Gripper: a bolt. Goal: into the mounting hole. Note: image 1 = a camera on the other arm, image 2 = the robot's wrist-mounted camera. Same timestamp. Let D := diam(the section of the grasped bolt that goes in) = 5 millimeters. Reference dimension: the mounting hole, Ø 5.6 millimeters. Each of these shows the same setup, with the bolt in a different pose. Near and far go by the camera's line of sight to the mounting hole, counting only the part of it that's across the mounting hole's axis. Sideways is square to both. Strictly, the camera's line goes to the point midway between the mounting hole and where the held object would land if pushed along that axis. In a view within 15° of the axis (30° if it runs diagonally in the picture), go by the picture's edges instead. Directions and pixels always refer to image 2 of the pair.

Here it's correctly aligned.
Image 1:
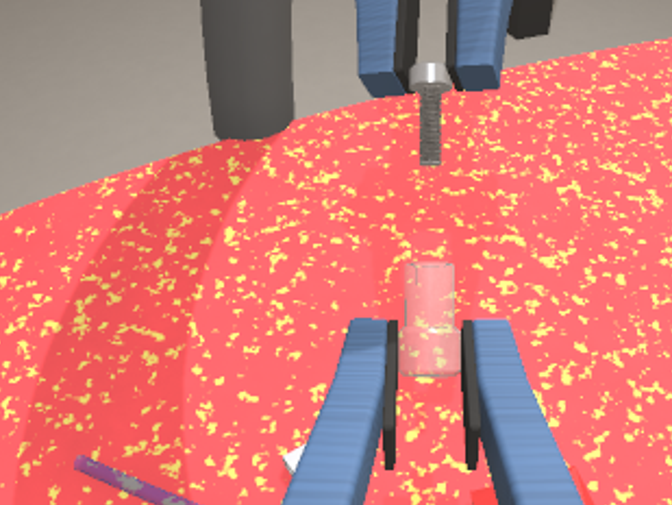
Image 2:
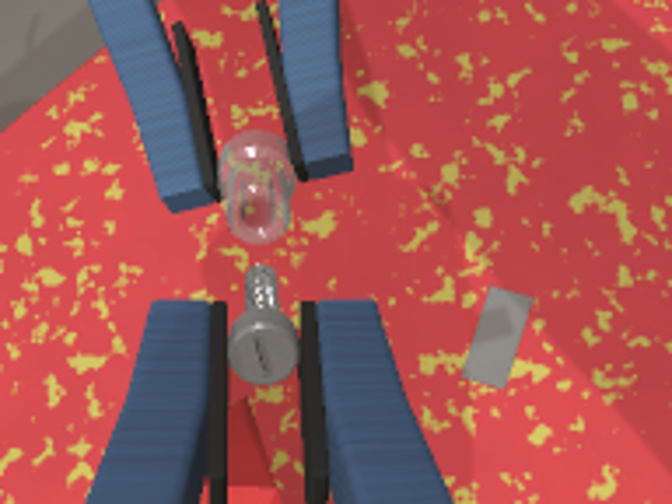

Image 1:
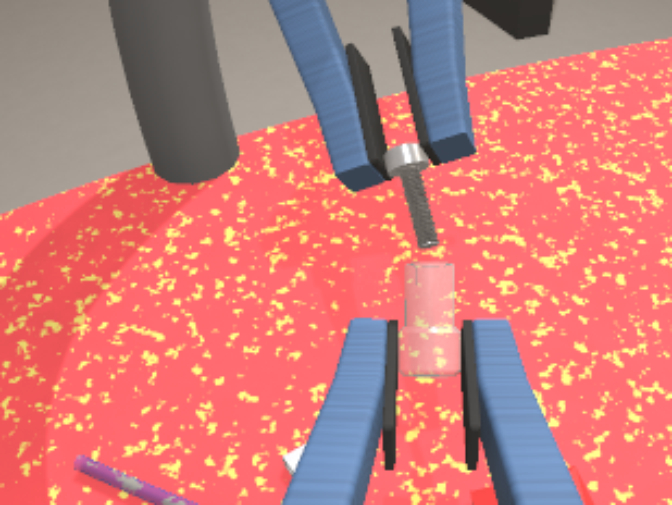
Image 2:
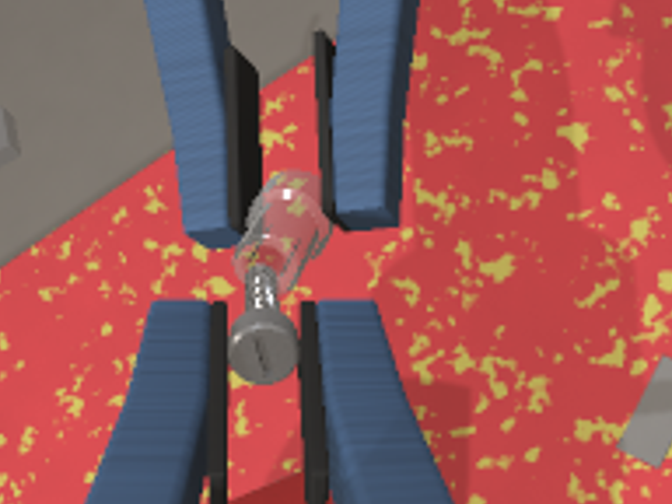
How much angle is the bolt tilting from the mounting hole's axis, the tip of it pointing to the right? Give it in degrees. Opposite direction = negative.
-14

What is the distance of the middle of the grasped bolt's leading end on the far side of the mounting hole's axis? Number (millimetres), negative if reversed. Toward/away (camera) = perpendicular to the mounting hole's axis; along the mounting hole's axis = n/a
-0.1
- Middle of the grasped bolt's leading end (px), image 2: [260, 278]
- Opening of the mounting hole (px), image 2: [266, 266]
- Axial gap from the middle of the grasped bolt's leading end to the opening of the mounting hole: 3.9 mm

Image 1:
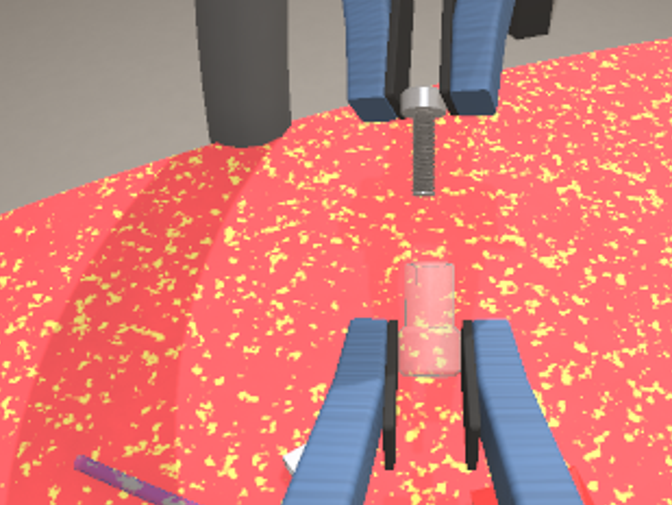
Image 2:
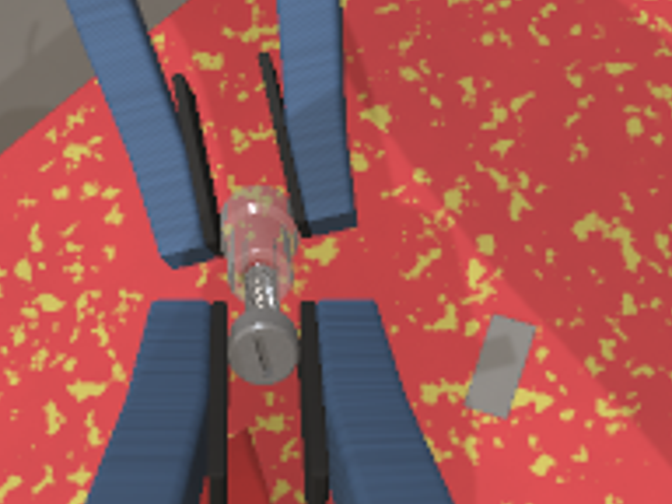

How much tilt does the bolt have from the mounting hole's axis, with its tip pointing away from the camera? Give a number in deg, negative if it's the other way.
0

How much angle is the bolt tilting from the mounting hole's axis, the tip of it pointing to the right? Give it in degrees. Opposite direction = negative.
0

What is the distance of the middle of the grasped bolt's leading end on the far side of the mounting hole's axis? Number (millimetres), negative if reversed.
-7.3
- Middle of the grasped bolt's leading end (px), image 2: [260, 278]
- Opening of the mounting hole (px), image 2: [260, 279]
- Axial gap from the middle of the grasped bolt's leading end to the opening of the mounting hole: 13.7 mm

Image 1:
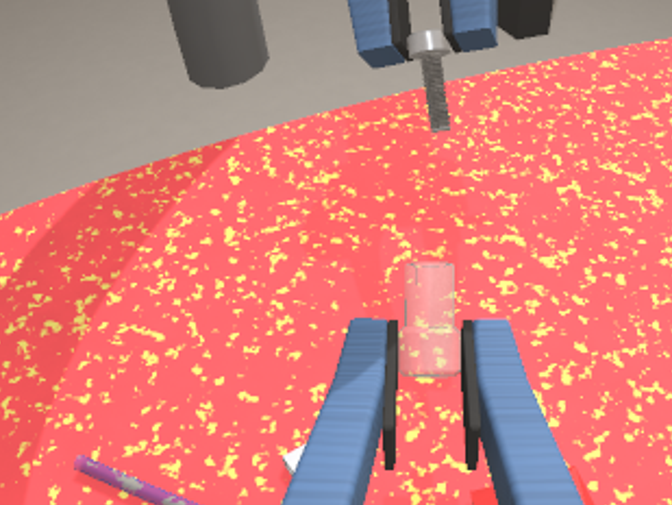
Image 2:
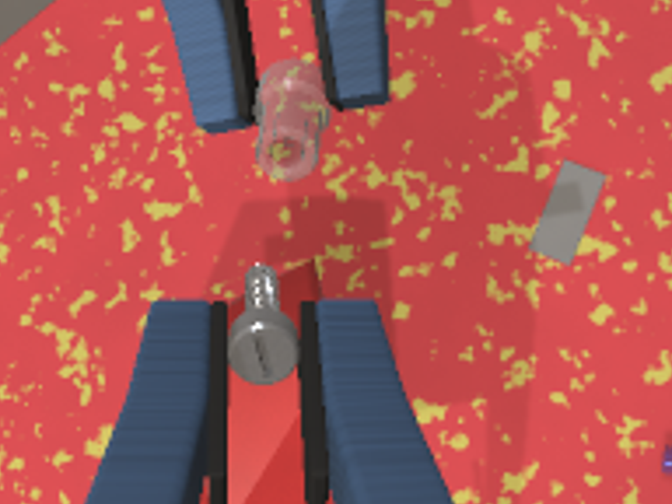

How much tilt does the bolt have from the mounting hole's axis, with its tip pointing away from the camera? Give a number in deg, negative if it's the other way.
10

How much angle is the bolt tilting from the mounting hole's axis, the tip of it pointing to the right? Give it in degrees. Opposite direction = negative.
-5

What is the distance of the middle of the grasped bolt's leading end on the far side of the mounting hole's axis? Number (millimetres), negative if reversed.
3.0
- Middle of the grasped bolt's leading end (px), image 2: [260, 278]
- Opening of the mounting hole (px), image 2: [286, 155]
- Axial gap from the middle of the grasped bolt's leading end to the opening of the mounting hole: 30.3 mm

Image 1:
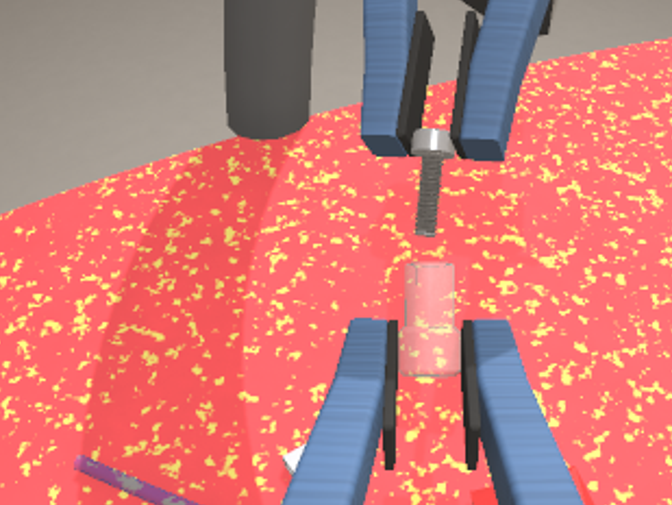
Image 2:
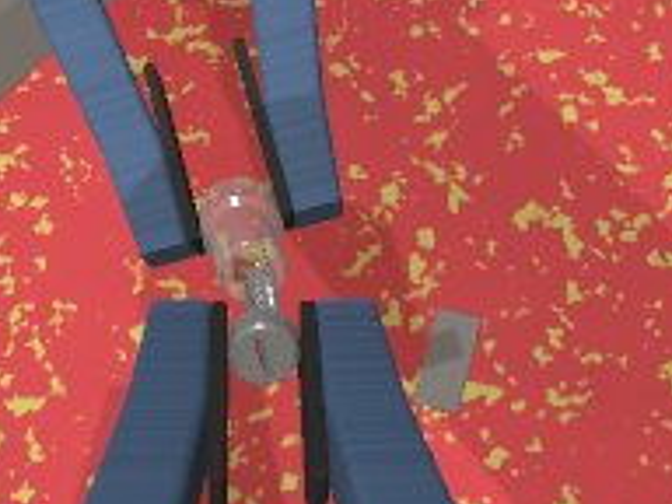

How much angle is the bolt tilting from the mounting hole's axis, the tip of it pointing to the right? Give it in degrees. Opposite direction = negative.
5

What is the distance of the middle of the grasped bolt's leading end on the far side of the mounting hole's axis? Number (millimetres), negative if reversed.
-2.0
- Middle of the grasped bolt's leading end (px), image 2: [260, 278]
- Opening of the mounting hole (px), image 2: [252, 273]
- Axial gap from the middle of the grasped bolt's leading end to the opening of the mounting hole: 6.0 mm

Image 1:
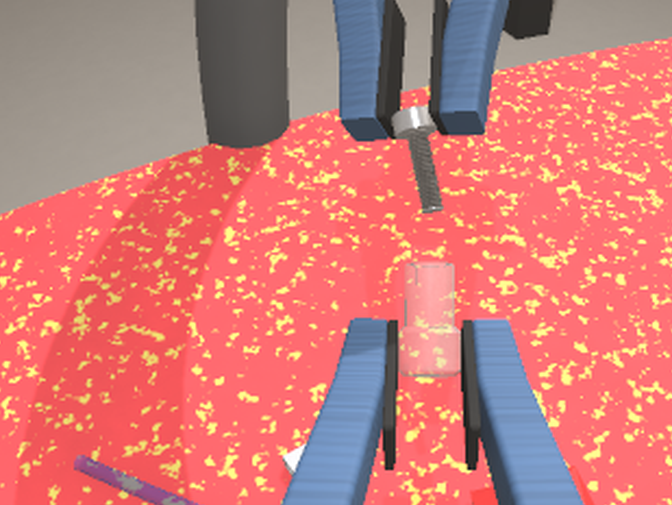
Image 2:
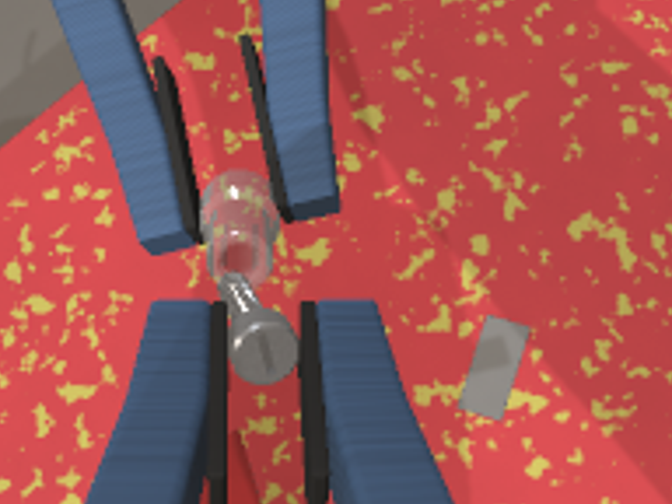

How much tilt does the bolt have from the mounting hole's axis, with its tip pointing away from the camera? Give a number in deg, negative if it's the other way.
3

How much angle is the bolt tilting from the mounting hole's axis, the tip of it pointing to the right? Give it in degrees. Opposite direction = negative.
-12

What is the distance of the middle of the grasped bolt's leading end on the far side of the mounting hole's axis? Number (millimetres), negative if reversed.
-1.7
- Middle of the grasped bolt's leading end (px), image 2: [233, 286]
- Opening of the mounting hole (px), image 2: [240, 262]
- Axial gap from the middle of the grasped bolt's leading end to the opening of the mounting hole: 11.3 mm
